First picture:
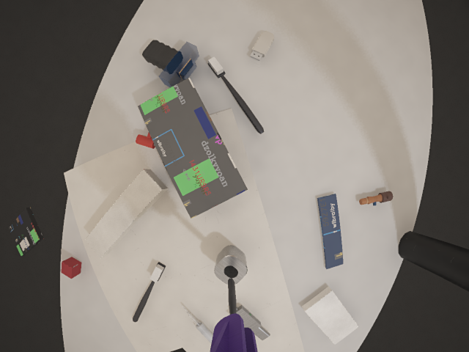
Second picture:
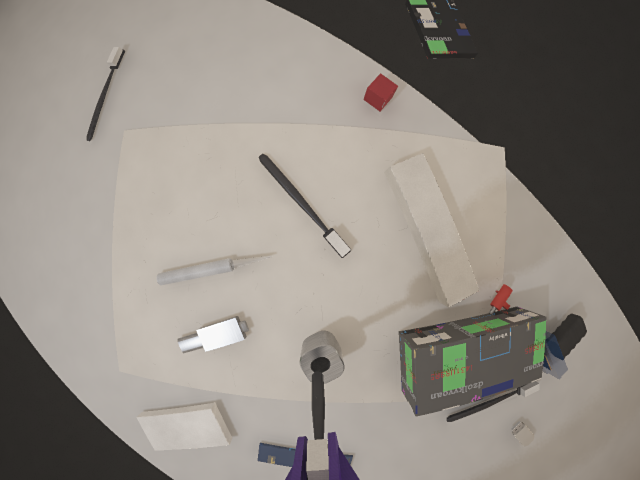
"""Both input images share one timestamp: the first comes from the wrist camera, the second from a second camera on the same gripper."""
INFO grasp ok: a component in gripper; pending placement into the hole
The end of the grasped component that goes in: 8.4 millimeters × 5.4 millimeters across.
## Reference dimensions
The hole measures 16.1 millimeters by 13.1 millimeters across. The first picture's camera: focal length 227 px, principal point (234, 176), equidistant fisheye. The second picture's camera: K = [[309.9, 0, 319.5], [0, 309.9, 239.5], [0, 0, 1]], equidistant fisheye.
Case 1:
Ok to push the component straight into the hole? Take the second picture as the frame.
No. Twist the component 23° counterclockwise, as seen from its back end. Then push it straight in.

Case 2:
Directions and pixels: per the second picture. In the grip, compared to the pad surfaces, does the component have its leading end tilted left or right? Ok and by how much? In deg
1° left
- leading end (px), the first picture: (231, 280)
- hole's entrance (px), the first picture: (230, 271)
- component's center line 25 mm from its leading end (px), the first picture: (231, 291)
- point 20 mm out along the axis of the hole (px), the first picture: (230, 279)
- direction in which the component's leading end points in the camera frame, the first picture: [-0.03, 0.03, 1.00]
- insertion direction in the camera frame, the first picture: [-0.01, 0.01, 1.00]
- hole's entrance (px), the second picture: (320, 365)
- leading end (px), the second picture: (317, 373)
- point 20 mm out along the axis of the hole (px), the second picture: (320, 376)
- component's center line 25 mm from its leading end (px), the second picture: (317, 390)
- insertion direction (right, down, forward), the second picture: [0.00, -0.01, 1.00]
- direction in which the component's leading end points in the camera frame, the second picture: [-0.02, -0.04, 1.00]
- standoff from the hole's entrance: 16 mm
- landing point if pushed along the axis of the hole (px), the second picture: (317, 364)
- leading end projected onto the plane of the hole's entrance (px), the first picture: (231, 273)

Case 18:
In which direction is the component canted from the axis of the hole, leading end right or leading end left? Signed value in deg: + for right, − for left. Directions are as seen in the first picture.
-1
